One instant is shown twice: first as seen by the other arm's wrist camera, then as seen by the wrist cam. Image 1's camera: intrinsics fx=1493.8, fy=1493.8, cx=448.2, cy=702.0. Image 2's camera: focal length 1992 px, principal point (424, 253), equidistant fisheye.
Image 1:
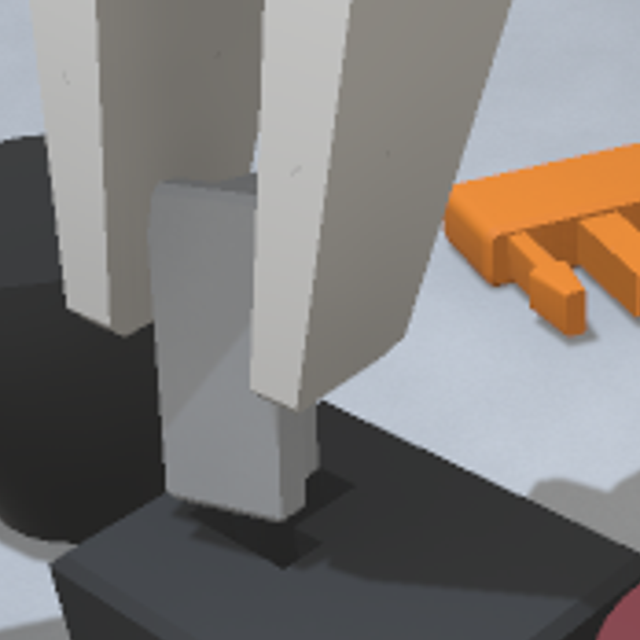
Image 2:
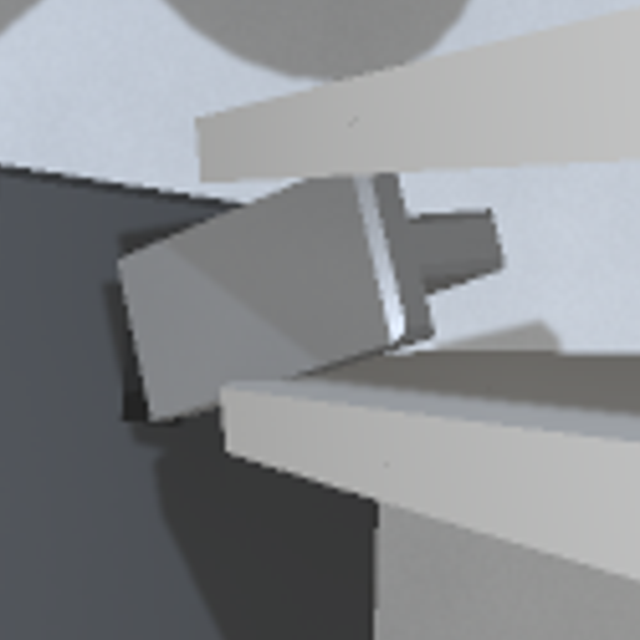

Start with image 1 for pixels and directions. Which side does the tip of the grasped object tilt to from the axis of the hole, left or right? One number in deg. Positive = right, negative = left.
-6

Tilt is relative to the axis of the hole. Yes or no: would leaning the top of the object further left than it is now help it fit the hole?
yes

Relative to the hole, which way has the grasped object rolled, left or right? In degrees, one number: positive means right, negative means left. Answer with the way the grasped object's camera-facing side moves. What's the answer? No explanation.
15

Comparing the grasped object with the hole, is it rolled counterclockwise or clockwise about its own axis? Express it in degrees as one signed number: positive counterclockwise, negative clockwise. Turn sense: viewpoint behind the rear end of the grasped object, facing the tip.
15

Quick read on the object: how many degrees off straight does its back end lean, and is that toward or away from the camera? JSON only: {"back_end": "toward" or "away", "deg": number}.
{"back_end": "away", "deg": 14}

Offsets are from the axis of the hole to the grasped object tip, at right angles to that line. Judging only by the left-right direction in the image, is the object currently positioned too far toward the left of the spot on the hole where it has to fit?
Yes

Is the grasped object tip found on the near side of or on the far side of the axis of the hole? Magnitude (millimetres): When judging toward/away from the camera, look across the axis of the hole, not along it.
1.4 mm to the near side

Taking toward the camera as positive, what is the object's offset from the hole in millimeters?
1.4 mm

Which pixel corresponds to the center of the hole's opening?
(287, 507)

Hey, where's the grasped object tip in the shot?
(262, 491)

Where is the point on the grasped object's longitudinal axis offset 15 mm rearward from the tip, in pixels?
(255, 324)

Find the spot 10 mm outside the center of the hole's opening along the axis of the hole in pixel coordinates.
(272, 414)

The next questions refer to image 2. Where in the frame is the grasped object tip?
(192, 334)

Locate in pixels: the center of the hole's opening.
(205, 344)

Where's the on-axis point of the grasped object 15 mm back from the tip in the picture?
(324, 285)

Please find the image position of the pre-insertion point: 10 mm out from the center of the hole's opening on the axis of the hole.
(262, 326)

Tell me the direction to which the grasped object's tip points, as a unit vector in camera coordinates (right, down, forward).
[-0.69, 0.25, 0.68]

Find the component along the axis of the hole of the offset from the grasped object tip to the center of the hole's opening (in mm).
3.1

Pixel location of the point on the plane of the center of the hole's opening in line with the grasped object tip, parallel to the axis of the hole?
(175, 340)

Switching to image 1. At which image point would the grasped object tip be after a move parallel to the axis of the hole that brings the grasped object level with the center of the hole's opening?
(267, 520)

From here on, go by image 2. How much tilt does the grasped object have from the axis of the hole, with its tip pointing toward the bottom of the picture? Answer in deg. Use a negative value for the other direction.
1
